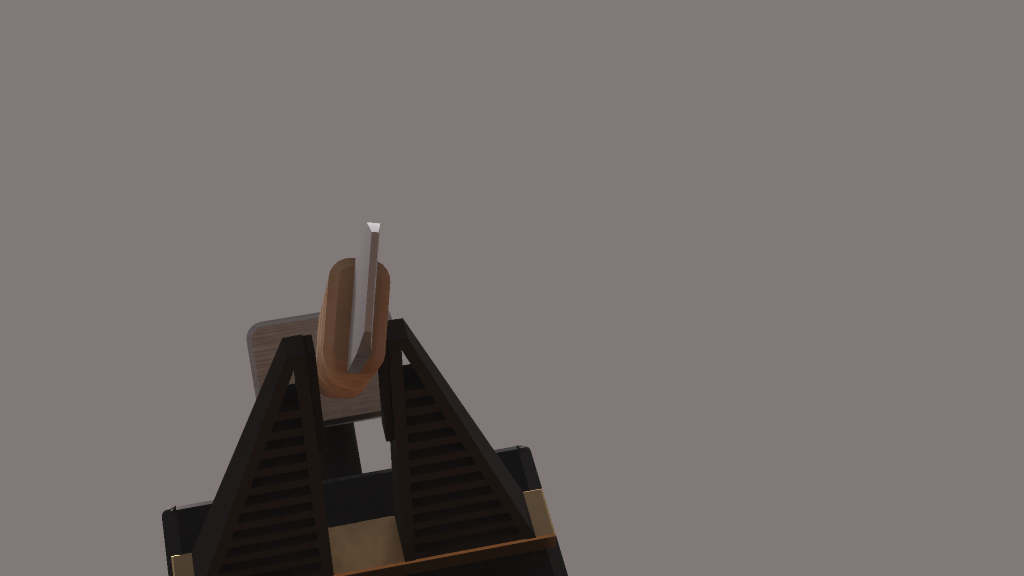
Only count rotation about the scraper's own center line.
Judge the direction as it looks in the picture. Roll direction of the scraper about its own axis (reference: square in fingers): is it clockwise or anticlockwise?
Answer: clockwise
